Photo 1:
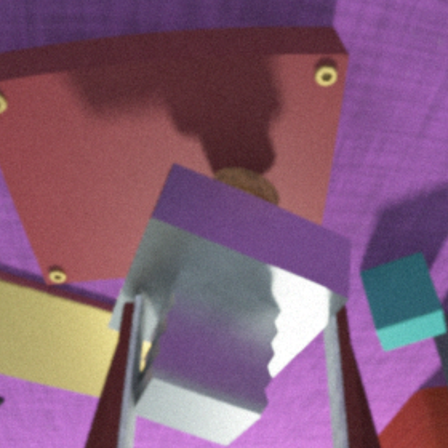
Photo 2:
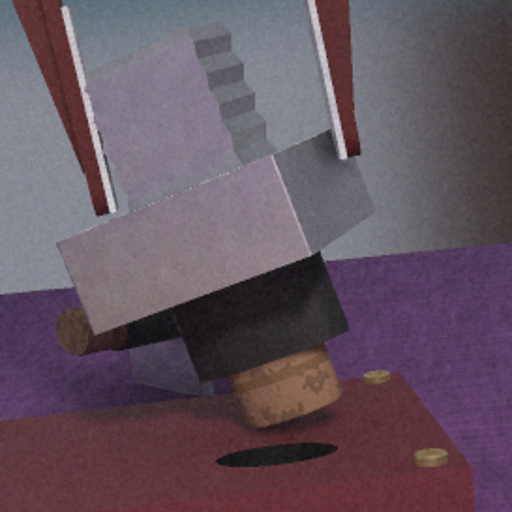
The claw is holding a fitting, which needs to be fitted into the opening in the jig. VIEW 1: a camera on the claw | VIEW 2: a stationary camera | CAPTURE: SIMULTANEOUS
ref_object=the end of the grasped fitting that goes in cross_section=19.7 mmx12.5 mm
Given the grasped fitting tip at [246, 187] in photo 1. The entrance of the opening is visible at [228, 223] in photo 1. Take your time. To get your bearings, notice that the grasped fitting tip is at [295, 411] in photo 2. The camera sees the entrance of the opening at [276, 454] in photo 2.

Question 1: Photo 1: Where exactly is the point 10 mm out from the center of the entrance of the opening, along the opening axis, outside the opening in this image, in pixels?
[231, 247]
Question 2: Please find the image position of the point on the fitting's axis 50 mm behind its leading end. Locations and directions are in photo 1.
[212, 330]
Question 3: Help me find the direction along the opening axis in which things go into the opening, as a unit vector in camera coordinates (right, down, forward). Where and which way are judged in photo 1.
[-0.09, -0.83, 0.56]
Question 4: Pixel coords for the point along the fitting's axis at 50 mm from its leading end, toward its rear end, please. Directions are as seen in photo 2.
[194, 158]
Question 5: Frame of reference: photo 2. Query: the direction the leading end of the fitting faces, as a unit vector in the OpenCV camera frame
[0.38, 0.92, 0.13]
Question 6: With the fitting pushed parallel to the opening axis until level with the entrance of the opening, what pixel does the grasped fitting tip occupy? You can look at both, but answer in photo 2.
[297, 428]
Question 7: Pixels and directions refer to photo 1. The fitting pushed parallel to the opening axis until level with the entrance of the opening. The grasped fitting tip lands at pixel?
[245, 179]
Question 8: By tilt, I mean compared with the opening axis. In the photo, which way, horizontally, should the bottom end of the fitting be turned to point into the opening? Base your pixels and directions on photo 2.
Left
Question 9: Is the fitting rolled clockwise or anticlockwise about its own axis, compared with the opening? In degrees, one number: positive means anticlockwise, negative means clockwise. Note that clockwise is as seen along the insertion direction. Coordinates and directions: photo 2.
-22
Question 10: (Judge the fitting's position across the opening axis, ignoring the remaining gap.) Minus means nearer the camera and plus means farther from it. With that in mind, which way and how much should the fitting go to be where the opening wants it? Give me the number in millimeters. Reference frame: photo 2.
-18 mm
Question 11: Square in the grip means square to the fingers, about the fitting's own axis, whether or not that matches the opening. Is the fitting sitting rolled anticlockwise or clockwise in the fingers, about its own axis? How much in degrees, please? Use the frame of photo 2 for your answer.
Clockwise, 22°
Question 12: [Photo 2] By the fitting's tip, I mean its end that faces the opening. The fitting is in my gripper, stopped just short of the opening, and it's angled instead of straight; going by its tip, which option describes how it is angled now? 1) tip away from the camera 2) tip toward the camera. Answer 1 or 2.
2
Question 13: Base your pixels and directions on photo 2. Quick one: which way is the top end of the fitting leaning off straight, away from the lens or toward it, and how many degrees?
Away from the lens, 2°
